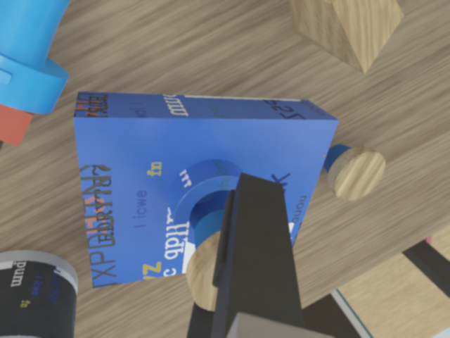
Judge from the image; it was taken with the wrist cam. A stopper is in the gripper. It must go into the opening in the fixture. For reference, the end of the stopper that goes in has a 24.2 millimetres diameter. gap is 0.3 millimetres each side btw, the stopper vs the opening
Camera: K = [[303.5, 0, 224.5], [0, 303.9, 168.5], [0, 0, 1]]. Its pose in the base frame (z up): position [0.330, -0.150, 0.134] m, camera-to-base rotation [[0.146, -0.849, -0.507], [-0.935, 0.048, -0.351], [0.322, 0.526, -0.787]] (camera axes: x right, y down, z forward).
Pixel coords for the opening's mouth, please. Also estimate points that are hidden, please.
[218, 213]

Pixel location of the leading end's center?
[216, 228]

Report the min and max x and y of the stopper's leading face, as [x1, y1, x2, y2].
[194, 209, 238, 245]

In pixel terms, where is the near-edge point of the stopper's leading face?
[209, 213]

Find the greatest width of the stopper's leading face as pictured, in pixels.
47

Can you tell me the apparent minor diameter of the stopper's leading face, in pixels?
32

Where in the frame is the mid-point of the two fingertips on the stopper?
[233, 250]

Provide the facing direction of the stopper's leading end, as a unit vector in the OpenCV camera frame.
[-0.36, -0.53, 0.77]

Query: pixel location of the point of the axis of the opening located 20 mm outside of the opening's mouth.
[234, 247]

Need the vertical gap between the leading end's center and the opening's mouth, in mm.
10.9

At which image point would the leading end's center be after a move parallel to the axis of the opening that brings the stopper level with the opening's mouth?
[208, 210]

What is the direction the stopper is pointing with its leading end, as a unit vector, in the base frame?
[0.00, 0.04, -1.00]

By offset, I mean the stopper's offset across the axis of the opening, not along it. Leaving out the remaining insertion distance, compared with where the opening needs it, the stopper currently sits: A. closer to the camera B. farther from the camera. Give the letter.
A

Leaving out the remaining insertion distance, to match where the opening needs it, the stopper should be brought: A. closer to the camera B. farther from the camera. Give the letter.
B

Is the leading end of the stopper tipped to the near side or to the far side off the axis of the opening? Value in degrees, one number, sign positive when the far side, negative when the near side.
-1

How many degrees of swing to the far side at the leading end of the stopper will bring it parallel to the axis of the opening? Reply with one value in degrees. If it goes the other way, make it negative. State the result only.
+1

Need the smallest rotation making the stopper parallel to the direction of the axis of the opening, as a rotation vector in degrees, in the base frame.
[-3, 0, 0]

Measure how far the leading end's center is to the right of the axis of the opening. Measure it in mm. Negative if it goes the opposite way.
-2.9

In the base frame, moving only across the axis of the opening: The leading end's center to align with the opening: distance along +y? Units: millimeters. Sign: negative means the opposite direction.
-4.4

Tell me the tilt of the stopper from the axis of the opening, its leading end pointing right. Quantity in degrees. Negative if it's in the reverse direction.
-2

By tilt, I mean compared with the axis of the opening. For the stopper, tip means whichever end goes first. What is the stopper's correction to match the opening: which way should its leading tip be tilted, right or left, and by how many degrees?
Right, 2 degrees

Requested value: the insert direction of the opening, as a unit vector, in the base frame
[0.00, 0.00, -1.00]
